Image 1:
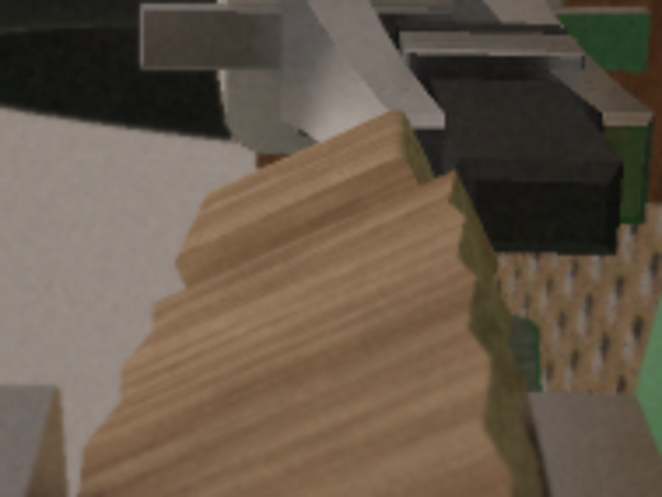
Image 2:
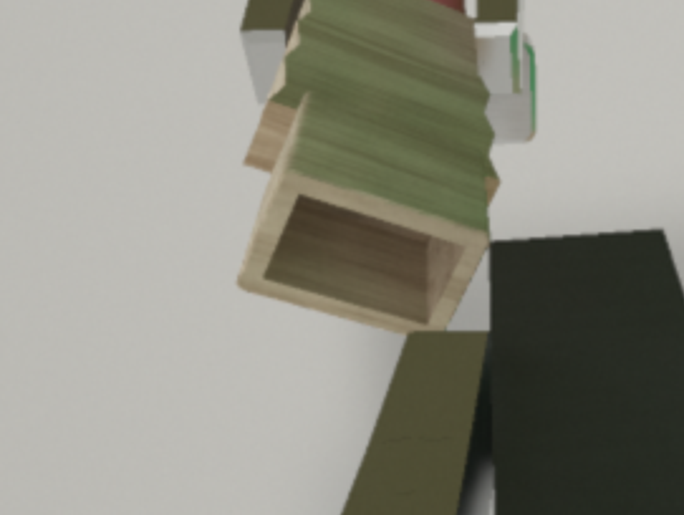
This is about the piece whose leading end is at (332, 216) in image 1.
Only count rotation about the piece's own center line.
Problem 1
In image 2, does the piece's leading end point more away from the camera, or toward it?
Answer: toward
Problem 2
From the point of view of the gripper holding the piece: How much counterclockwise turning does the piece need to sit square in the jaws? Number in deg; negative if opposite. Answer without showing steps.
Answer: -27
